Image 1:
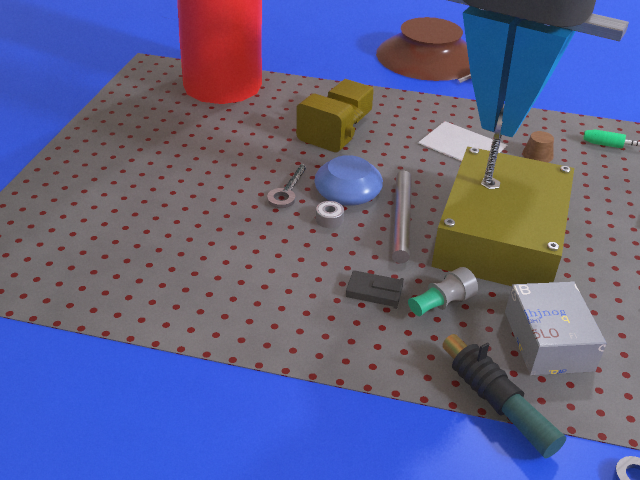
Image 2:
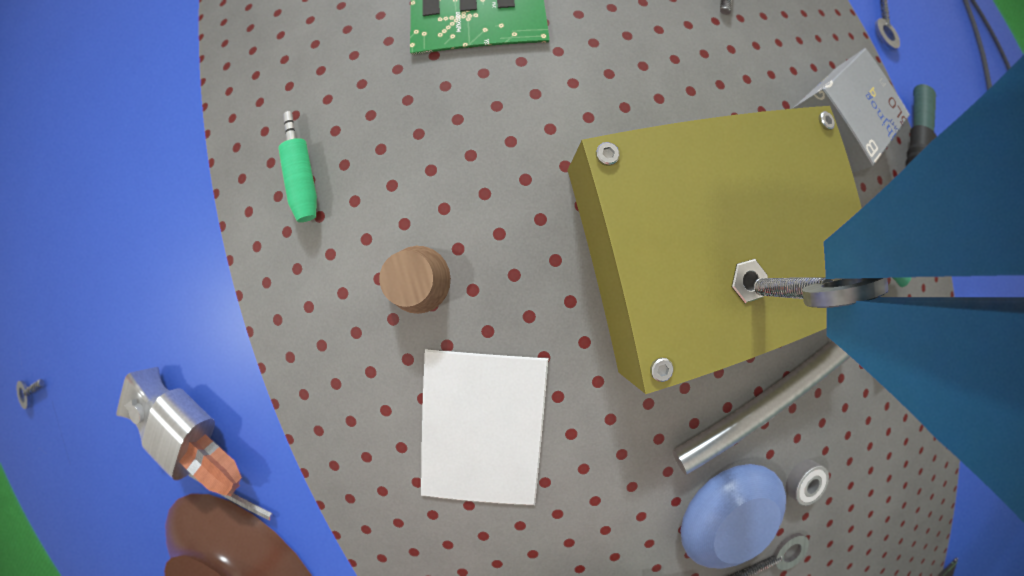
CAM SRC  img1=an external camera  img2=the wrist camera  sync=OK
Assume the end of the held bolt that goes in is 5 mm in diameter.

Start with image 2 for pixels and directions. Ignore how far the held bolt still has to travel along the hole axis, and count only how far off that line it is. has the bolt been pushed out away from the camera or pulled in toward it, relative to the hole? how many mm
pushed out away from the camera, 2.4 mm

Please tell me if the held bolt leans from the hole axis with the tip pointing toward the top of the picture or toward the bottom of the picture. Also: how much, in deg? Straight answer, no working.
1° up

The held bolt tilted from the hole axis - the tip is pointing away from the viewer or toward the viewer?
Away

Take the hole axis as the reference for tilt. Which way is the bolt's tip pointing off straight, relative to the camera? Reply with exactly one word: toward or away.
away
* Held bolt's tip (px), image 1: [487, 181]
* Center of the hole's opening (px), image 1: [490, 182]
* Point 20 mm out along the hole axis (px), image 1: [496, 155]
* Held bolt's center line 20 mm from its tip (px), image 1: [493, 152]
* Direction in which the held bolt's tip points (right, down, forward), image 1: [-0.07, 0.82, 0.56]
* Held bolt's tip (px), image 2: [761, 286]
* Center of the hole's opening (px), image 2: [751, 280]
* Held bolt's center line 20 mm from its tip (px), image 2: [797, 288]
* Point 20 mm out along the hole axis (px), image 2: [793, 279]
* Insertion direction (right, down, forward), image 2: [0.00, 0.00, 1.00]
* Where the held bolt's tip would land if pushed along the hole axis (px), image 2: [758, 287]
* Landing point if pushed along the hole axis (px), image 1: [486, 183]

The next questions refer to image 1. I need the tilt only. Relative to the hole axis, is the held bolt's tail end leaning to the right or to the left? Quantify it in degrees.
1° right

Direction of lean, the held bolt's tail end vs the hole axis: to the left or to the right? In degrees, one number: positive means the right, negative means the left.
1

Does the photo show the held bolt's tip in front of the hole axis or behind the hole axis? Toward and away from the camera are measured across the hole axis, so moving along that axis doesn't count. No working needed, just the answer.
In front

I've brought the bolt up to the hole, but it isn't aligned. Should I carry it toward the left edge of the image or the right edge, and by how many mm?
The right edge, 2.3 mm

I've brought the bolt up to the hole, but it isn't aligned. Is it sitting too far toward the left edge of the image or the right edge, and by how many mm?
The left edge, 2.3 mm
